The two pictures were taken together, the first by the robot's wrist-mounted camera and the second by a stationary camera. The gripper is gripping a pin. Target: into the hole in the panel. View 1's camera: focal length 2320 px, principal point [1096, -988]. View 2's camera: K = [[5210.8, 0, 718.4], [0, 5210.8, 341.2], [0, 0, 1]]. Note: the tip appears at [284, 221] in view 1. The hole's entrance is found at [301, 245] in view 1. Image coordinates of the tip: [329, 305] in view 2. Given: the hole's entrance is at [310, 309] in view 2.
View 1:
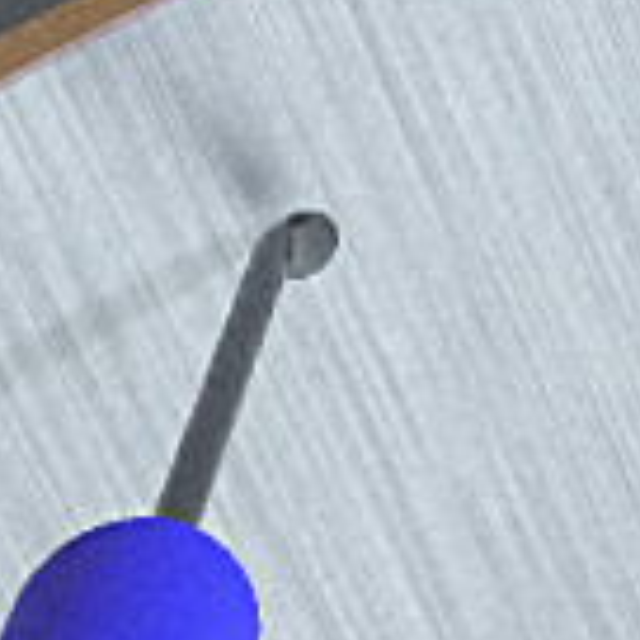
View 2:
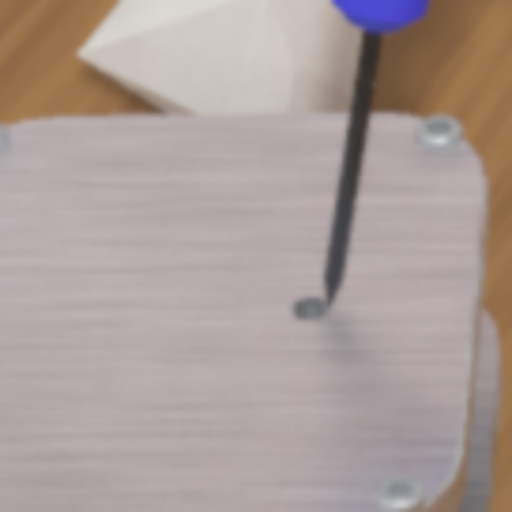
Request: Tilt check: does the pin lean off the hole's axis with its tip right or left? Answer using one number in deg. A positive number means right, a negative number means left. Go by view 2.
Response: -13
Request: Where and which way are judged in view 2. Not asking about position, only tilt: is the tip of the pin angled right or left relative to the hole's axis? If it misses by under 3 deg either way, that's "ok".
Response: left
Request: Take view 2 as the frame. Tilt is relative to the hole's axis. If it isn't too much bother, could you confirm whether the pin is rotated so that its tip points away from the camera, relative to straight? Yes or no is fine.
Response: No
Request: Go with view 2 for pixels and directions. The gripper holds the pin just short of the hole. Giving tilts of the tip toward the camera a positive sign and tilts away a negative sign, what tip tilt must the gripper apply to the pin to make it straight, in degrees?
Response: -11°
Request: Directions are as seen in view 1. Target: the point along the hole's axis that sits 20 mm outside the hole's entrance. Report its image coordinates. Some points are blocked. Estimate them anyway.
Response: [353, 491]
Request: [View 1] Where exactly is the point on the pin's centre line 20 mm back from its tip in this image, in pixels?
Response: [204, 441]
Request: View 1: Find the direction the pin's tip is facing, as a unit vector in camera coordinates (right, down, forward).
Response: [-0.16, 0.01, 0.99]
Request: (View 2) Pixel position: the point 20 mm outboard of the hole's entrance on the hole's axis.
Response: [294, 148]
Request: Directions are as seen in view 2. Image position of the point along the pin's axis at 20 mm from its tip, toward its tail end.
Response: [357, 126]
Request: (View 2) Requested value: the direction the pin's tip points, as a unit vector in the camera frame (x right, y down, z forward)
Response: [-0.18, 0.89, 0.41]
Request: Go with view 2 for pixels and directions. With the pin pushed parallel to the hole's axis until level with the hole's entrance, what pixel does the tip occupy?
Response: [329, 307]
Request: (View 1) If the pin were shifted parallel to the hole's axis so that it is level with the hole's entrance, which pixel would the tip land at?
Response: [283, 219]
